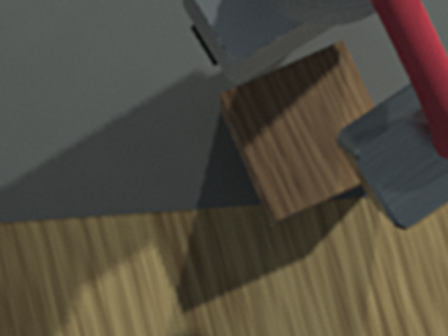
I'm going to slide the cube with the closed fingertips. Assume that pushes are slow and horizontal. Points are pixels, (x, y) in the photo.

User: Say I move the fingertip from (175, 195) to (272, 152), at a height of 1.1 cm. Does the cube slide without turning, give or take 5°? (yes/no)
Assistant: yes
